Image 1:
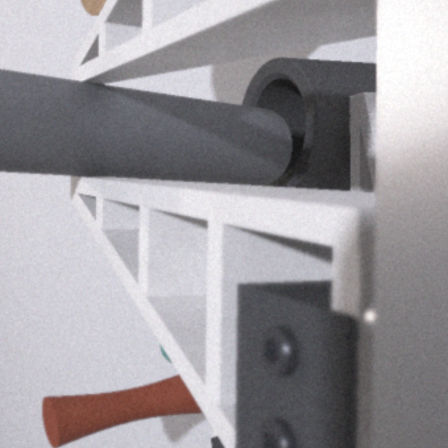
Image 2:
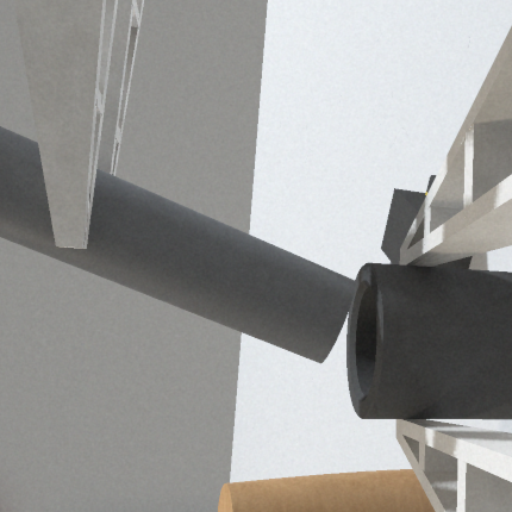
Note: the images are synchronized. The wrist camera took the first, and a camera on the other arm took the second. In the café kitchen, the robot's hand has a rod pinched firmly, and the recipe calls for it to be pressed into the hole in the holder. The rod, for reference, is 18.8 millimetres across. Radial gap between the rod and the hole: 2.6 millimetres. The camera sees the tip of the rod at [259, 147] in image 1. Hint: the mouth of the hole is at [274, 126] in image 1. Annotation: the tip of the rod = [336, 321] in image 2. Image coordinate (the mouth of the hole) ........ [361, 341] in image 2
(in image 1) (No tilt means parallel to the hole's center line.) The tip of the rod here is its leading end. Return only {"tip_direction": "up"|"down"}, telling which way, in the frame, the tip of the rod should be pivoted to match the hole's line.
{"tip_direction": "up"}

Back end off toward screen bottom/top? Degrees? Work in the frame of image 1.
Toward screen top, 3°

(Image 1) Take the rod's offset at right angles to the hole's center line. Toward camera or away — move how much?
4.5 mm away from the camera.

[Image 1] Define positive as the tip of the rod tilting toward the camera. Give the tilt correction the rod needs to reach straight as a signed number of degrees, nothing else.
20

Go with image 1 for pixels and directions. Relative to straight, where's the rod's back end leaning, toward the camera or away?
It's leaning toward the camera.

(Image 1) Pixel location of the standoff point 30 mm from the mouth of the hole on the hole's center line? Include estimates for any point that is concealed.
[163, 122]

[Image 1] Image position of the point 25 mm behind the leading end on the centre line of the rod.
[186, 139]

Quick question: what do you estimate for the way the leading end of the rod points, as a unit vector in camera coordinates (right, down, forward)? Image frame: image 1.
[0.80, 0.06, 0.60]

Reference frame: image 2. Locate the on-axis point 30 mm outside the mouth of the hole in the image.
[220, 336]

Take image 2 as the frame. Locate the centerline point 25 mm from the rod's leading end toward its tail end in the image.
[221, 273]

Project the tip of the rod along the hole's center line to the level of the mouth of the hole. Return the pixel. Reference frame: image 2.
[368, 323]

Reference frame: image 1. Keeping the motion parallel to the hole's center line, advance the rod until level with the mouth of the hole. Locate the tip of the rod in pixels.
[283, 148]

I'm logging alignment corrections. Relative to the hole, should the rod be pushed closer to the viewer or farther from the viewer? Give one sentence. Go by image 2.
It should be pushed farther from the viewer.
